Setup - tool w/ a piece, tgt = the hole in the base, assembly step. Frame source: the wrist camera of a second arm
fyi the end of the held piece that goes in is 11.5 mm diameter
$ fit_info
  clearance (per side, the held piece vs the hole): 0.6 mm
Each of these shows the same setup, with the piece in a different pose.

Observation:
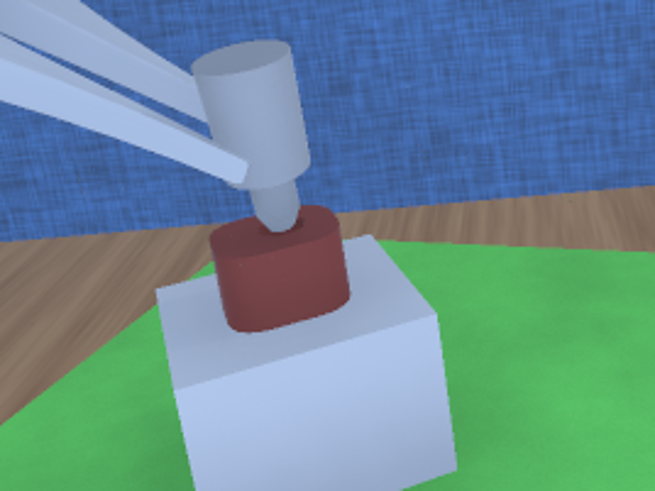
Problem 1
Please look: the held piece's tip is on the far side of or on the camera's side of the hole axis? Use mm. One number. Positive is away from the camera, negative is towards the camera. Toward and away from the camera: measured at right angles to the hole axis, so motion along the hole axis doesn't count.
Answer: -4.4

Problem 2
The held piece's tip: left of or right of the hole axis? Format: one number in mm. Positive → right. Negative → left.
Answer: +0.2

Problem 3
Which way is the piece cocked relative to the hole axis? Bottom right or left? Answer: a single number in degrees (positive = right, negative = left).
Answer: +3.1

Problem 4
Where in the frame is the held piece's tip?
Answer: (281, 225)

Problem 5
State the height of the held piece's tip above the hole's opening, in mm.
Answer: 1.8 mm

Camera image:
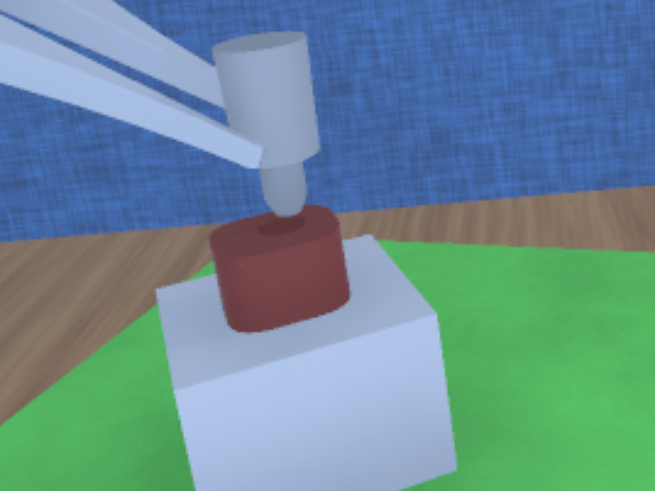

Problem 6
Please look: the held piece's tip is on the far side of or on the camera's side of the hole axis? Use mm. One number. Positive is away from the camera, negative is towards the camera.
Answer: +3.3

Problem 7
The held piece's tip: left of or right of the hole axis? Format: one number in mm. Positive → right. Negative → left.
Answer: +2.6

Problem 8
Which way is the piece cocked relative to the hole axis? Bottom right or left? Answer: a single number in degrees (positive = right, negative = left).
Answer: 0.0

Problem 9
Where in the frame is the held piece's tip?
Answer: (288, 211)

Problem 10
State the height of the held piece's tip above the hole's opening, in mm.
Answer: 2.2 mm
